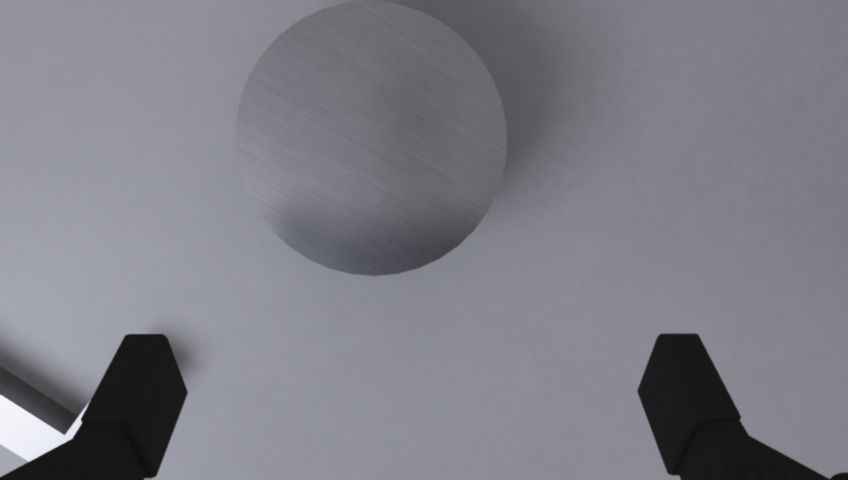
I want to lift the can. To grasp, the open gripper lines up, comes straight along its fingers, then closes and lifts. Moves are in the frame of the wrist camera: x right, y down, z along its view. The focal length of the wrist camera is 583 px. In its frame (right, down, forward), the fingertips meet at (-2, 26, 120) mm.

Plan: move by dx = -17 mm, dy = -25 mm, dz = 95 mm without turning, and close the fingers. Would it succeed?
No.
